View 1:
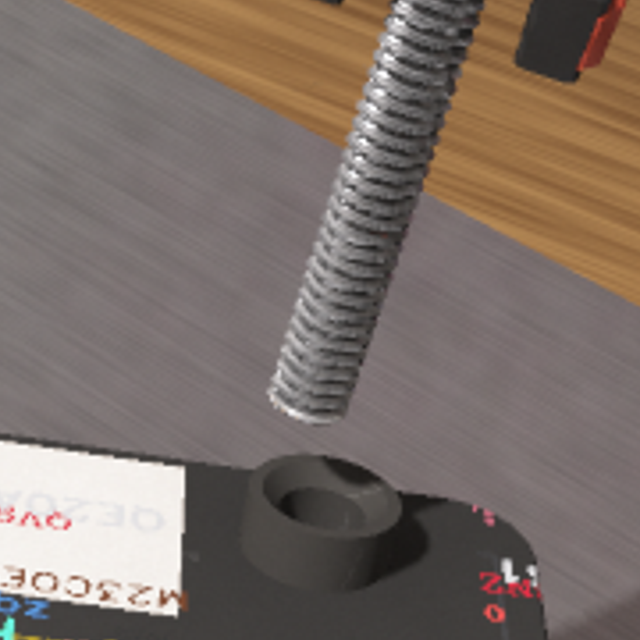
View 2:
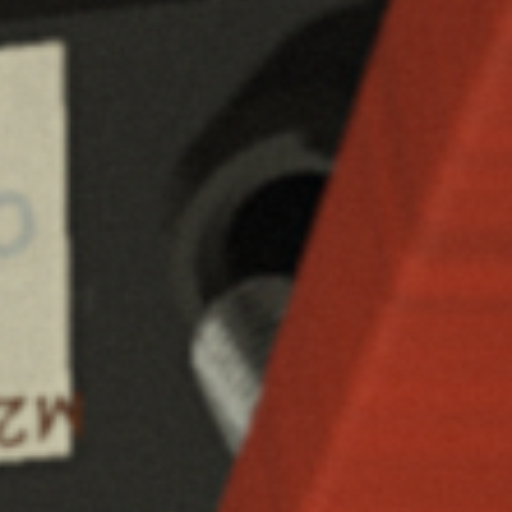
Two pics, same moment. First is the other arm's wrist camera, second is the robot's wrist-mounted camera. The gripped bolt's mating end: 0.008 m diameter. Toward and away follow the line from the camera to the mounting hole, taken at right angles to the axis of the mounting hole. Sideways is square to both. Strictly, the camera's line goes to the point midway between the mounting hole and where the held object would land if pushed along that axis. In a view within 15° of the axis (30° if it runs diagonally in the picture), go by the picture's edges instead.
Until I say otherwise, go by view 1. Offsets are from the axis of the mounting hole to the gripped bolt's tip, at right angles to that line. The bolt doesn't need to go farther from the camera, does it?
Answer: Yes, it does.
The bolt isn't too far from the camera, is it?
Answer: No, it isn't.
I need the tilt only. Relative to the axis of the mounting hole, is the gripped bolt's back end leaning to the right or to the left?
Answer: right
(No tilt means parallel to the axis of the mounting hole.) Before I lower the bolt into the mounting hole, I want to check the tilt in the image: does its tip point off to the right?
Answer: No
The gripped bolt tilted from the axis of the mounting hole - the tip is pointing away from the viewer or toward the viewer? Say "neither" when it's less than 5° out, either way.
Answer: neither
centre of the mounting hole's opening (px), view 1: (325, 495)
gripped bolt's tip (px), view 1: (306, 404)
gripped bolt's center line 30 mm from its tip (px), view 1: (405, 102)
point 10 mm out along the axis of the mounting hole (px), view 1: (345, 404)
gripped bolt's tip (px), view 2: (259, 339)
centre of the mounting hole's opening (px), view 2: (303, 253)
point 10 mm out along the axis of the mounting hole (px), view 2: (327, 329)
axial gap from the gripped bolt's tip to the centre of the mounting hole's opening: 9.7 mm
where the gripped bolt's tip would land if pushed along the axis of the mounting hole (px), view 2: (239, 265)
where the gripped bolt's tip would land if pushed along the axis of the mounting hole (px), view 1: (289, 492)
